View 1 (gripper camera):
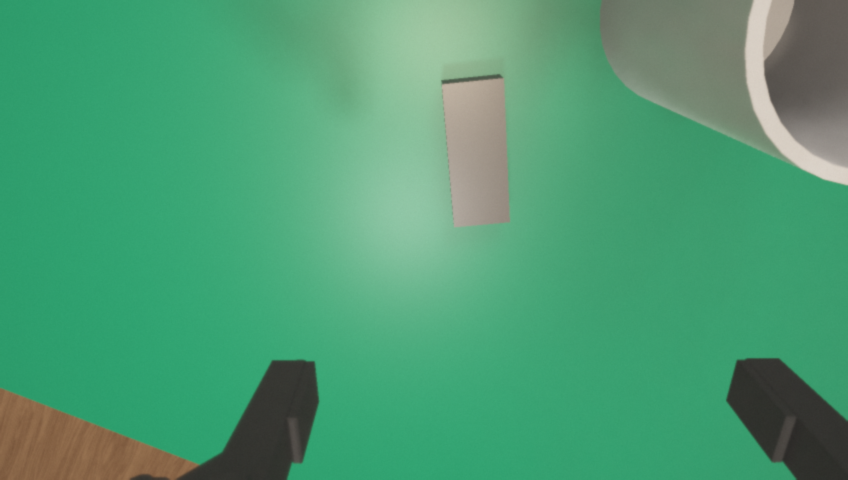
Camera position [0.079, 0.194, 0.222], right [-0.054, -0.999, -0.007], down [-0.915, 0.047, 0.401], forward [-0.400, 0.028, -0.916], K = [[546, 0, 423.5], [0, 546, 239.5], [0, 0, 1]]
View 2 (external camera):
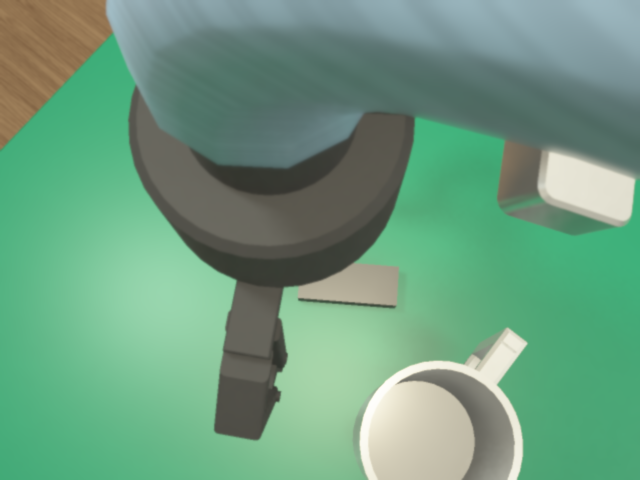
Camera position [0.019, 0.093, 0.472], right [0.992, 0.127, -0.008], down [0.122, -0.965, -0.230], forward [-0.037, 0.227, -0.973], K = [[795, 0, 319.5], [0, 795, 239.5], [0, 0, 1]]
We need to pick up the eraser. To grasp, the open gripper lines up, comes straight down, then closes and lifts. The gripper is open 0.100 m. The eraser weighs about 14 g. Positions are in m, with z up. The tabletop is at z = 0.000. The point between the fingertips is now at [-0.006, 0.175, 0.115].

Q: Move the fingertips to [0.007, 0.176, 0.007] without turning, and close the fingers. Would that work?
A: Yes.

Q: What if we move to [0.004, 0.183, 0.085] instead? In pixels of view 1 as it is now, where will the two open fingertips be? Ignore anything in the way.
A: [302, 286] and [654, 284]

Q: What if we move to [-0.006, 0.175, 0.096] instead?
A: [330, 338] and [695, 336]
